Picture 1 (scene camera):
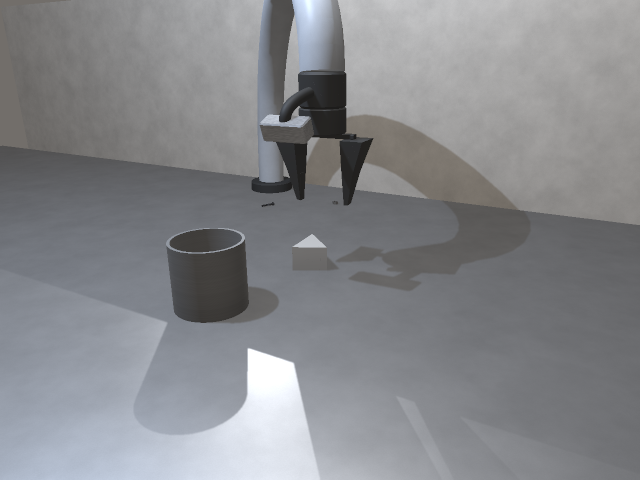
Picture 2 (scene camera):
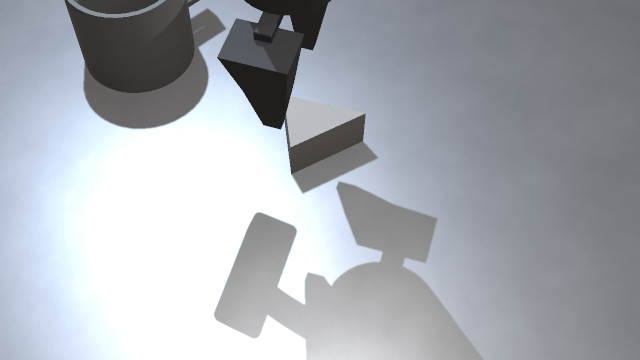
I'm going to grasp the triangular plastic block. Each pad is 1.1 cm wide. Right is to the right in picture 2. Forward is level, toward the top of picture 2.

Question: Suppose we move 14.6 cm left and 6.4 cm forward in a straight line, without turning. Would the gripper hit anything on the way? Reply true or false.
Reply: false
